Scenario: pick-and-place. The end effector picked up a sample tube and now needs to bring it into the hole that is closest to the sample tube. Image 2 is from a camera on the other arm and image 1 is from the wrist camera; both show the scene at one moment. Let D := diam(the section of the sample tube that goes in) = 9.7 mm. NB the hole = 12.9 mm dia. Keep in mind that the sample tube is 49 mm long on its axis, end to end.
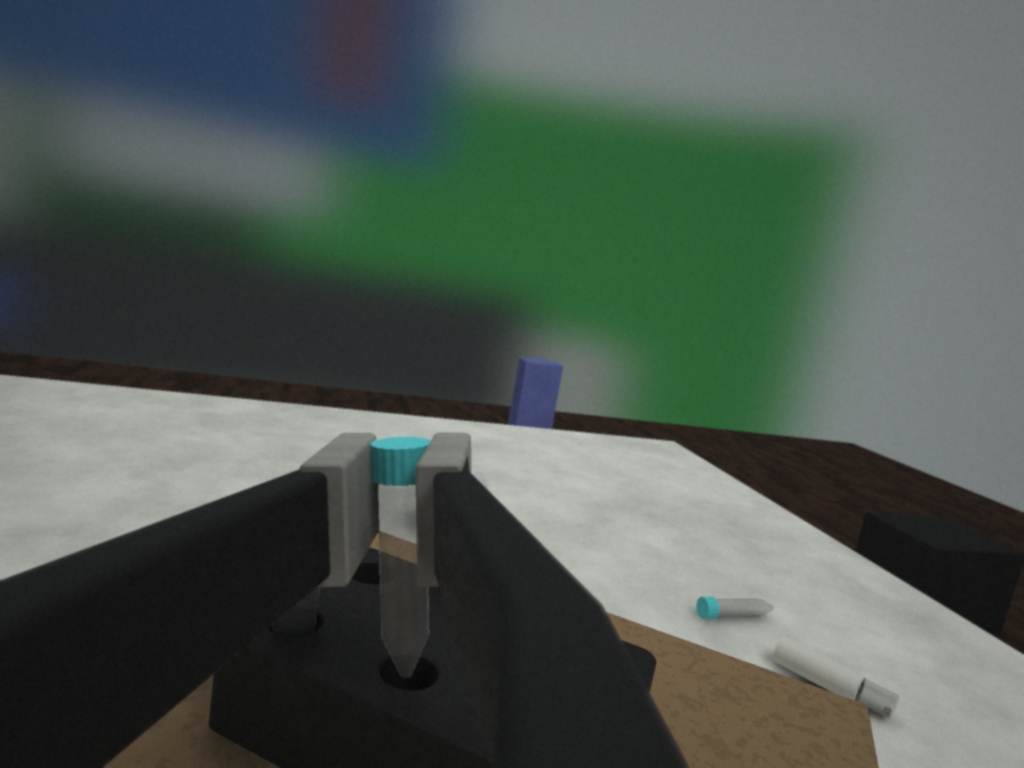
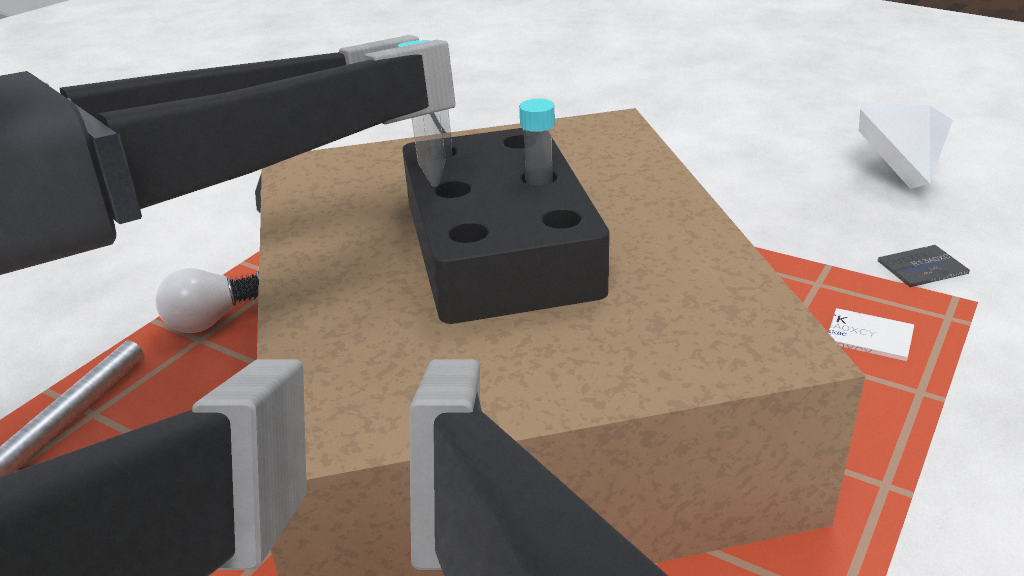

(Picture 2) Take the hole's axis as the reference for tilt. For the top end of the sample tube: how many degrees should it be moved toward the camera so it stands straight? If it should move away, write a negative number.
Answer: +10°
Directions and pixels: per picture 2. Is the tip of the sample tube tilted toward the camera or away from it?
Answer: toward
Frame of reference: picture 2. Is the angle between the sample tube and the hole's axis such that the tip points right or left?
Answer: Right
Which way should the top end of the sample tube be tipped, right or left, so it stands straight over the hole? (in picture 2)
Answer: It should be tipped right.
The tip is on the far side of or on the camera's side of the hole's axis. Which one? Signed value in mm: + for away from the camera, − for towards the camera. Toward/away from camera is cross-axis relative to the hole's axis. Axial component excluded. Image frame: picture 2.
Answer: -3
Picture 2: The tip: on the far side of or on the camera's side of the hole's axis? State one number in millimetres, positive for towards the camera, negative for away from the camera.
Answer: 3
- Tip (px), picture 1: (406, 674)
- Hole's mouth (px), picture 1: (409, 670)
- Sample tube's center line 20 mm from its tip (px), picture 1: (404, 581)
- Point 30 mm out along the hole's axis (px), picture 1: (429, 541)
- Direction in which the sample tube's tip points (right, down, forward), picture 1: [0.00, 0.99, 0.12]
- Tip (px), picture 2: (435, 185)
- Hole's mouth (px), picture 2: (452, 188)
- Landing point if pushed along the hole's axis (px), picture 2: (436, 194)
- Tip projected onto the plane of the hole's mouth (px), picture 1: (403, 689)
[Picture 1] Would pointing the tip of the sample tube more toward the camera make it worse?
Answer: Yes
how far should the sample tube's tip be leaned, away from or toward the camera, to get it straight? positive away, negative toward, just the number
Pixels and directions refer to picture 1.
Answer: +4°
